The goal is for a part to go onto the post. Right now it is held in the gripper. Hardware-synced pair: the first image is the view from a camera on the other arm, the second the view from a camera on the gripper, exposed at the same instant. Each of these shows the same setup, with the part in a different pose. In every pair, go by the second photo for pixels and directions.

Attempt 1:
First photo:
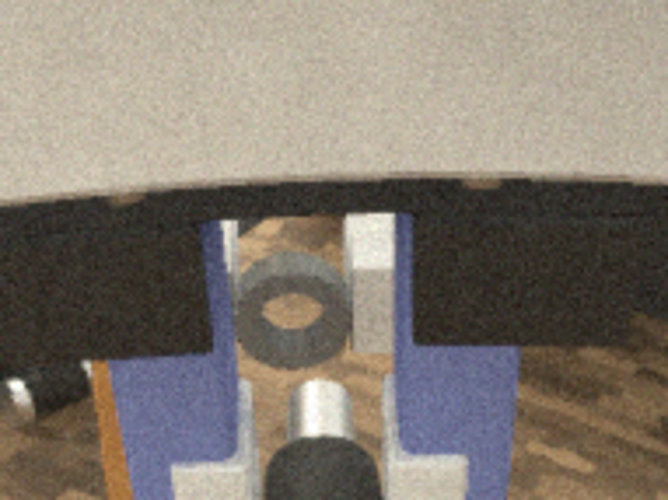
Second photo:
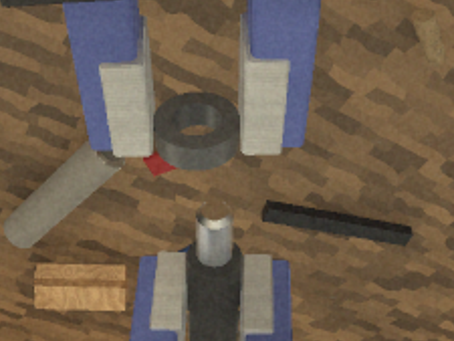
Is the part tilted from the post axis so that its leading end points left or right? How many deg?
1.2 degrees right
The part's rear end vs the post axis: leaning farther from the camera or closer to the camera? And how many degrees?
1.7 degrees closer
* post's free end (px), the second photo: [214, 210]

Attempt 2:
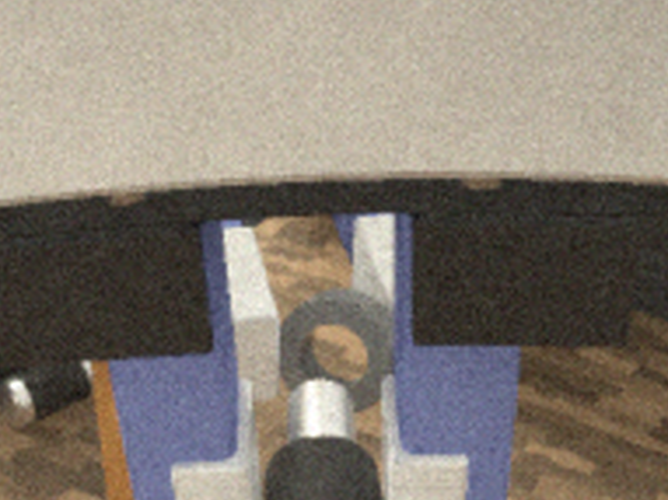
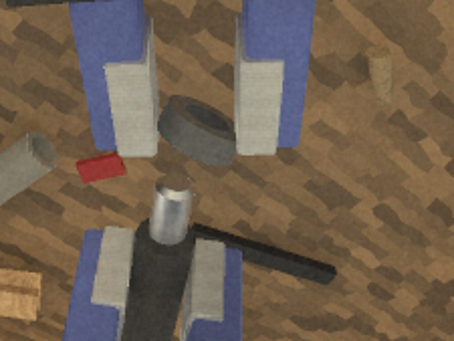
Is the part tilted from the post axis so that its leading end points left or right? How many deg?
16.4 degrees left
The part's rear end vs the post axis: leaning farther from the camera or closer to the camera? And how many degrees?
17.1 degrees farther
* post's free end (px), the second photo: [176, 181]

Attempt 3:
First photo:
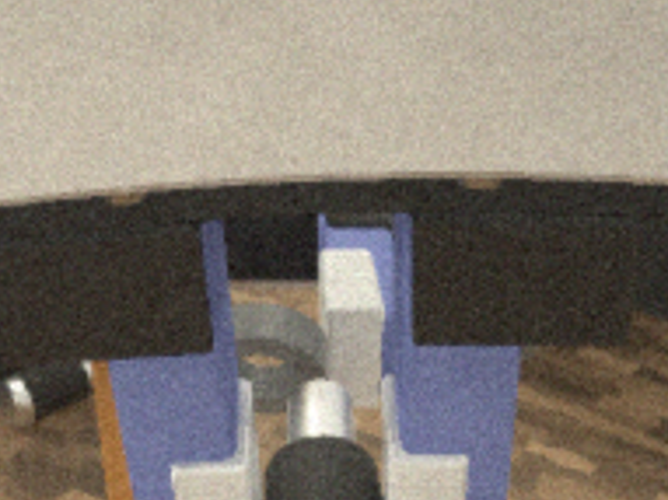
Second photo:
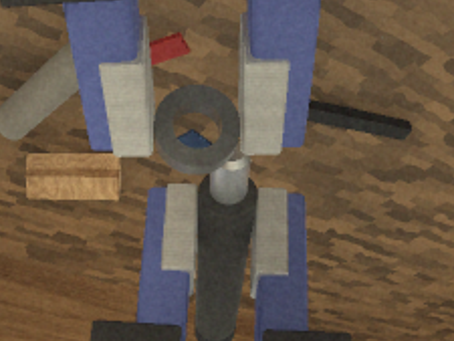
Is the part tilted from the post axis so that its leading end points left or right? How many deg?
4.8 degrees left
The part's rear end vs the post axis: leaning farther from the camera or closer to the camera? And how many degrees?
18.6 degrees closer
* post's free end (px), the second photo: [231, 149]

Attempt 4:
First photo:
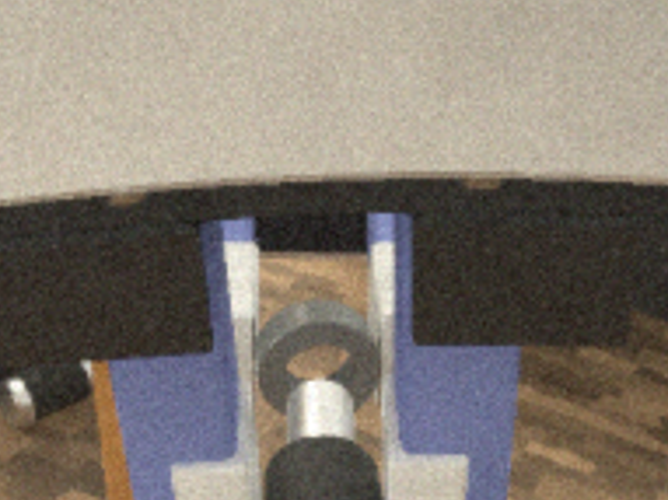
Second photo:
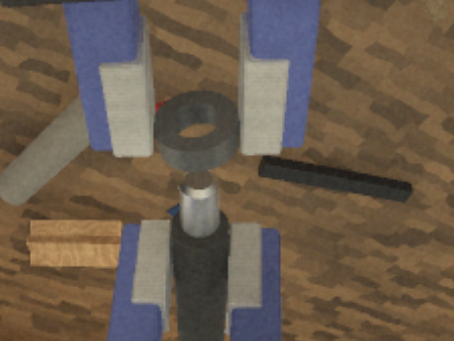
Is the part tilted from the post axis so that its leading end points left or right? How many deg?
7.1 degrees right
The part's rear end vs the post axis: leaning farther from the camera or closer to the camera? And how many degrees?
0.6 degrees closer
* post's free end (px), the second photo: [198, 179]

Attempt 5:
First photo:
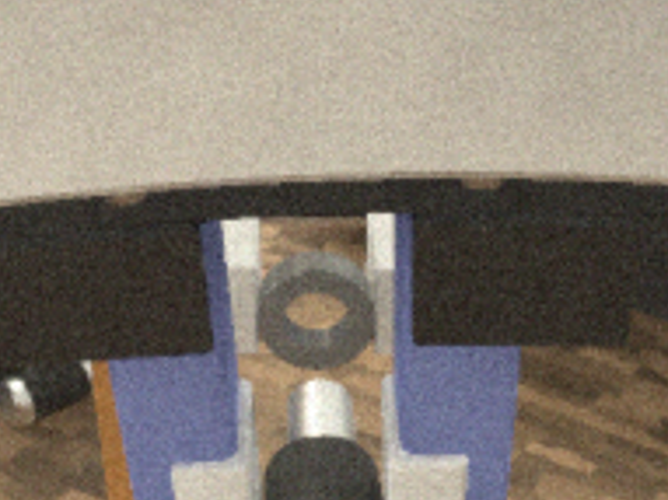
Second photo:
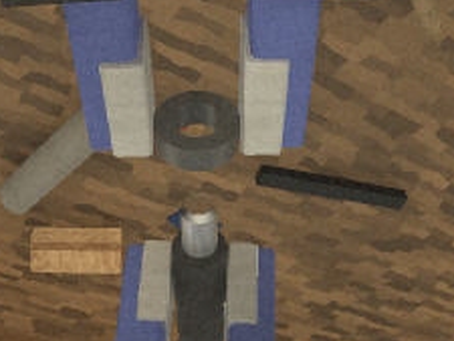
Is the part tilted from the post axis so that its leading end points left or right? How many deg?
0.0 degrees
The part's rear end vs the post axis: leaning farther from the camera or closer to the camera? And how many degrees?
0.0 degrees
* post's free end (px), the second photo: [198, 204]
